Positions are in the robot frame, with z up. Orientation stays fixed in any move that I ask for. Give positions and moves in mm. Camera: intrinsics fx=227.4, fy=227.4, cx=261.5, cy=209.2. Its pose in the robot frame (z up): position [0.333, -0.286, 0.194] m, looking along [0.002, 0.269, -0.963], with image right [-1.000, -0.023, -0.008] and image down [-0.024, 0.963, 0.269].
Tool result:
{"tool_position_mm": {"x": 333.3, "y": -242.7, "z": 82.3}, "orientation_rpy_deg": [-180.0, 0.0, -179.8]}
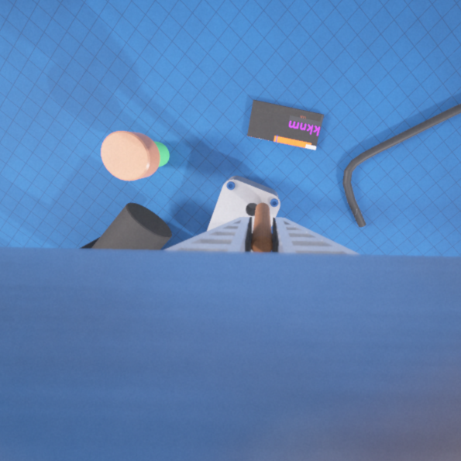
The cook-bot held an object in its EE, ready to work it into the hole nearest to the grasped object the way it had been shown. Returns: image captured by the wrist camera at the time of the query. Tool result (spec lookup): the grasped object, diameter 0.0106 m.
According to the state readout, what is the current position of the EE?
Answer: {"x": 333.3, "y": -242.7, "z": 82.3}
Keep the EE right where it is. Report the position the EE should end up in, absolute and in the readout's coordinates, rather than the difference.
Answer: {"x": 333.3, "y": -242.7, "z": 82.3}
